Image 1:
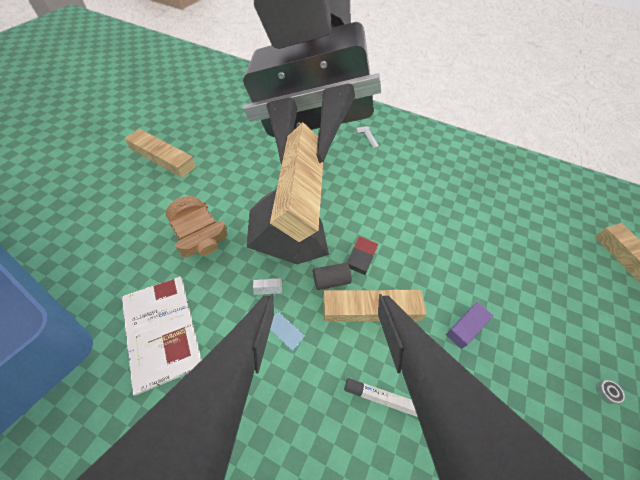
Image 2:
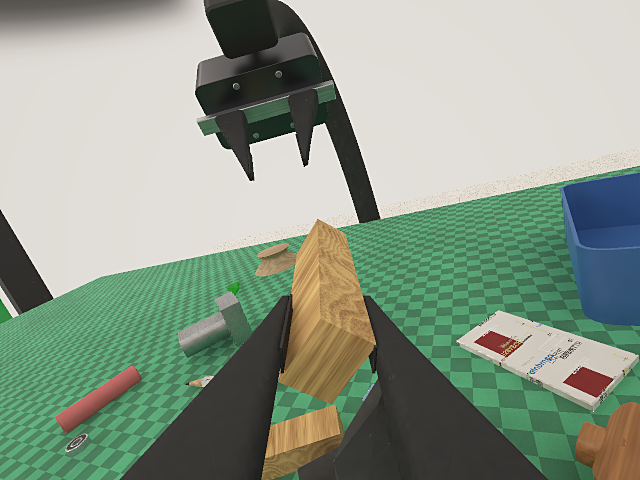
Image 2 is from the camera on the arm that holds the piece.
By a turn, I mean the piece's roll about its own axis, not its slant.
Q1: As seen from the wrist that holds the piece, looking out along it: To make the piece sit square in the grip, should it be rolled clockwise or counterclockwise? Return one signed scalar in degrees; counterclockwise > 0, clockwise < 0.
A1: 29
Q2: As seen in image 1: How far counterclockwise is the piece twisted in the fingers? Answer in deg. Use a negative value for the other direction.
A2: 29
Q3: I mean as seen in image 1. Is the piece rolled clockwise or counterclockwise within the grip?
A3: counterclockwise
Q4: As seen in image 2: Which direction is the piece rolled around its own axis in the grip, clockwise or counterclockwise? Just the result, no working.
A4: clockwise
